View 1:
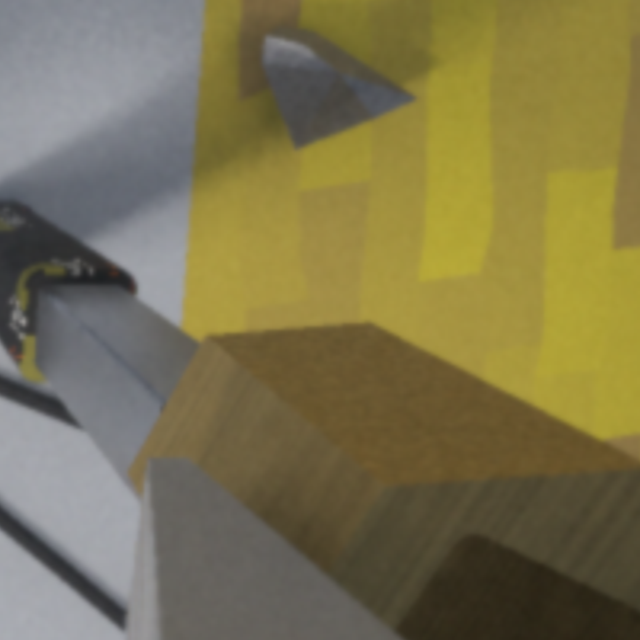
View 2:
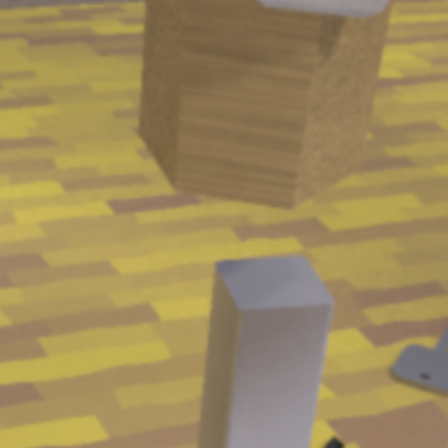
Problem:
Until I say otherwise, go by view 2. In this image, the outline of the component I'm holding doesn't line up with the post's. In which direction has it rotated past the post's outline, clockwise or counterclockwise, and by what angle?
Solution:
Clockwise, 24°.
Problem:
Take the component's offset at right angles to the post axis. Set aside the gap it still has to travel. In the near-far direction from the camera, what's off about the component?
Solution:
It's too near the camera.
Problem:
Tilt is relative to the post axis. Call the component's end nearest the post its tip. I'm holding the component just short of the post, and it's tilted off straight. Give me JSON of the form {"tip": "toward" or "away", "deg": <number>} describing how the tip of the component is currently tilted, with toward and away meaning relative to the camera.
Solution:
{"tip": "away", "deg": 4}
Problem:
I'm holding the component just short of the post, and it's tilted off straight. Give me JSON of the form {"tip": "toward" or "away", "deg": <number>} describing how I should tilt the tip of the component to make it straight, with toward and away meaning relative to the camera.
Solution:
{"tip": "toward", "deg": 4}
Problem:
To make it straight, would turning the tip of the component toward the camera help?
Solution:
Yes
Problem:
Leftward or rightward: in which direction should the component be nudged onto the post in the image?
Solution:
Rightward
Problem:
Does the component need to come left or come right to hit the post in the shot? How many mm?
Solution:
Right, 5.0 mm
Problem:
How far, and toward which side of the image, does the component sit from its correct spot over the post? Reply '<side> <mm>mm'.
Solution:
left 5.0mm
